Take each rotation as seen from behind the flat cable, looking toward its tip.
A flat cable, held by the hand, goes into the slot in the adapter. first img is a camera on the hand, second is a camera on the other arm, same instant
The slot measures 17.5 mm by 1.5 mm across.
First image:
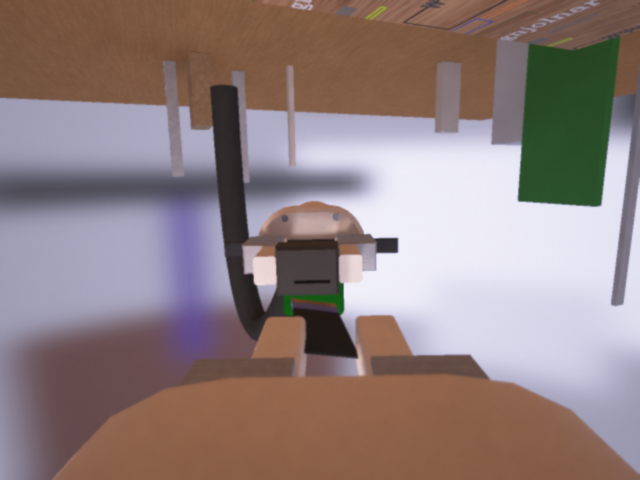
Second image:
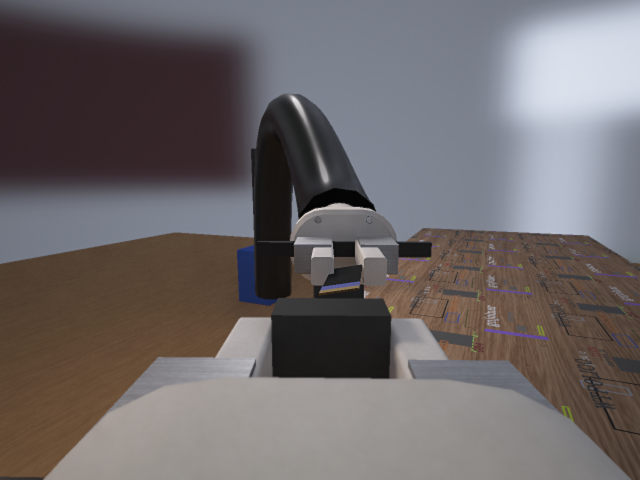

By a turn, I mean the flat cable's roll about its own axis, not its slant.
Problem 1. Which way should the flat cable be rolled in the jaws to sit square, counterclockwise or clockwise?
counterclockwise
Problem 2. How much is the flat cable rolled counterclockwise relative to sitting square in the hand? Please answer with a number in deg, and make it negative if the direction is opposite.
-11
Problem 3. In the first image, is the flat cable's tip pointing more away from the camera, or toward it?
away
